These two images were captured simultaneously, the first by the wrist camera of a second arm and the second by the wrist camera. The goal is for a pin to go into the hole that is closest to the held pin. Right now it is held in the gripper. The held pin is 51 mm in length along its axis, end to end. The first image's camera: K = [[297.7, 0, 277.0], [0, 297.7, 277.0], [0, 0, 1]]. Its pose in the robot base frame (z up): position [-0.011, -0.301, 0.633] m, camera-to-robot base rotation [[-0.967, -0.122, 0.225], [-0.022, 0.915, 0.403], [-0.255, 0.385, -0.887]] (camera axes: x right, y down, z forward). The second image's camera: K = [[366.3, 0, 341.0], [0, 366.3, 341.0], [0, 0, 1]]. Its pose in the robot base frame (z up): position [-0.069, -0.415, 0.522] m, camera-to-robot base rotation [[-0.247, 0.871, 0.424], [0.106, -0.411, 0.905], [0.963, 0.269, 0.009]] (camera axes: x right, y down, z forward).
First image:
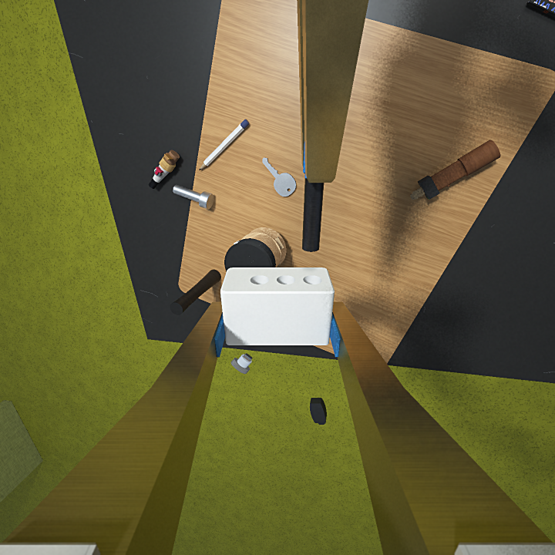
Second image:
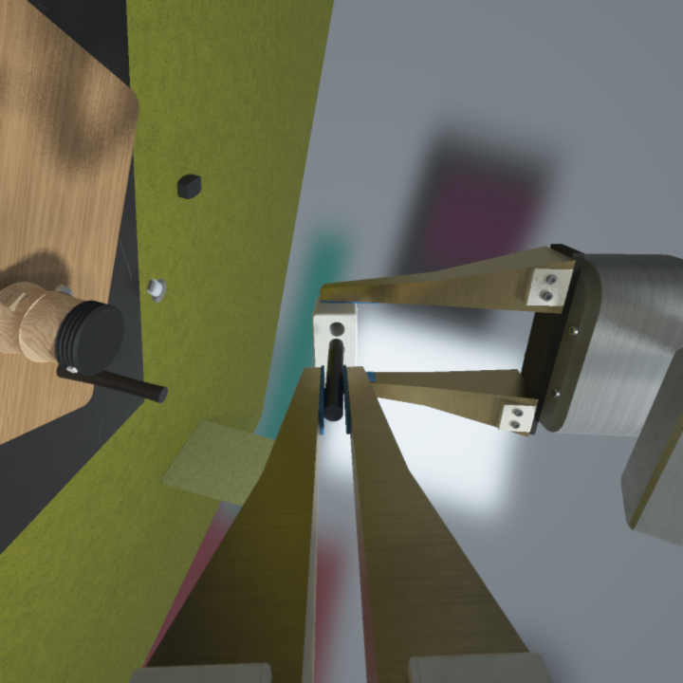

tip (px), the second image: (336, 345)
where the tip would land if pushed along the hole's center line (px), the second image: (337, 332)
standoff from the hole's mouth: 14 mm
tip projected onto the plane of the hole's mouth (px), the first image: (308, 279)
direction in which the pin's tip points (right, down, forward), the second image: [0.01, -0.43, 0.90]
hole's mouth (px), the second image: (336, 329)
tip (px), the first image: (310, 248)
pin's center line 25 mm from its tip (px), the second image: (335, 373)
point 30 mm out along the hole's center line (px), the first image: (317, 208)
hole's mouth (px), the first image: (312, 279)
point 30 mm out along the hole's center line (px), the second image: (334, 358)
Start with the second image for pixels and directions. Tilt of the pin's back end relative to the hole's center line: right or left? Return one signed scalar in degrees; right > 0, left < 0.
1.0
